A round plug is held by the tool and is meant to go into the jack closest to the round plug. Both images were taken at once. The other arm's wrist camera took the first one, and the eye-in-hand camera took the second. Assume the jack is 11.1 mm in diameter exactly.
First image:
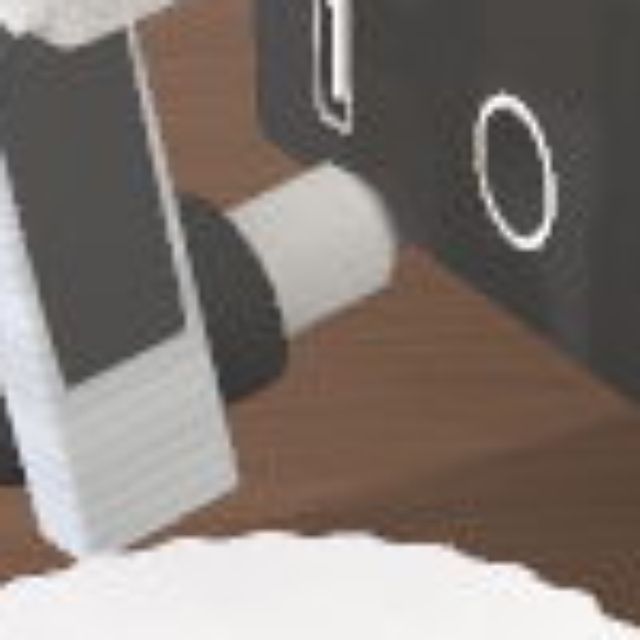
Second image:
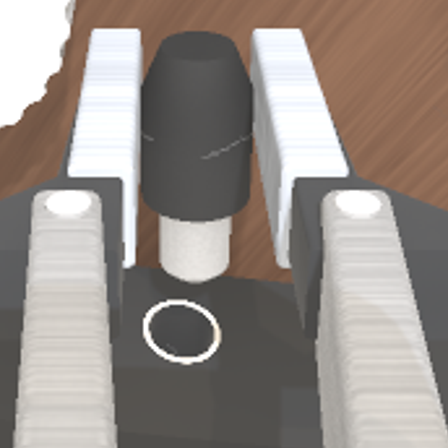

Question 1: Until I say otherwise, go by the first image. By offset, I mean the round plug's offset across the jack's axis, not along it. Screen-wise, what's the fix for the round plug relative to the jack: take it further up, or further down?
Take it further up on the screen.
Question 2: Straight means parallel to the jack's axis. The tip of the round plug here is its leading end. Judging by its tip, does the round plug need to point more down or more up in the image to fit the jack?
down
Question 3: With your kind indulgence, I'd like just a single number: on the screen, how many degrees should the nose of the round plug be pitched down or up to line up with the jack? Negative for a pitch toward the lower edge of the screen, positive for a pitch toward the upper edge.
-13°
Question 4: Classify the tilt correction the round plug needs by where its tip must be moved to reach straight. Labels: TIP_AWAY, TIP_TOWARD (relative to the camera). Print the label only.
TIP_TOWARD
